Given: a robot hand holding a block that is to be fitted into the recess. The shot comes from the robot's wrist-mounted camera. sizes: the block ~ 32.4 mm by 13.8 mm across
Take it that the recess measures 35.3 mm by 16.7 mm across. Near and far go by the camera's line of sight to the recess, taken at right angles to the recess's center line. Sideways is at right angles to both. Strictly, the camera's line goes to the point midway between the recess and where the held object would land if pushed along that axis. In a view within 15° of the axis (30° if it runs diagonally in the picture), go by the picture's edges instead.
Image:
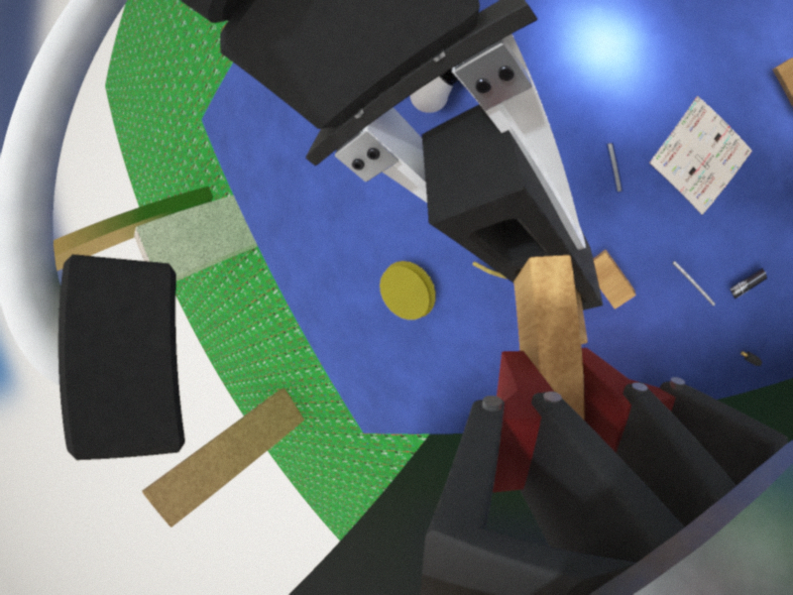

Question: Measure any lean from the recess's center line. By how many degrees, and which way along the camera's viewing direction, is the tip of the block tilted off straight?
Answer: 7° toward the camera
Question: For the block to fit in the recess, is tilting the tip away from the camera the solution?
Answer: Yes
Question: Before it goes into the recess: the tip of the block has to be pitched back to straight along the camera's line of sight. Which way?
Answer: Away from the lens
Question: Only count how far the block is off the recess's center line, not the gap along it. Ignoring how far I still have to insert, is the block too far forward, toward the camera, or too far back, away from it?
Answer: It's too far forward.
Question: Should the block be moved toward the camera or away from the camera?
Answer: away from the camera
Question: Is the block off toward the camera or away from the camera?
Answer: toward the camera
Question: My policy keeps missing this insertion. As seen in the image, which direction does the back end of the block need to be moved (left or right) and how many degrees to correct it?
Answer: Right, 2 degrees
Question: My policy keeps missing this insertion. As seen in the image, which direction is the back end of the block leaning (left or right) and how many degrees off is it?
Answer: Left, 2 degrees
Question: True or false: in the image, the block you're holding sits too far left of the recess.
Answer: False
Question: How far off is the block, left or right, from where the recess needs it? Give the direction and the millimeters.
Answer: 8.5 mm right
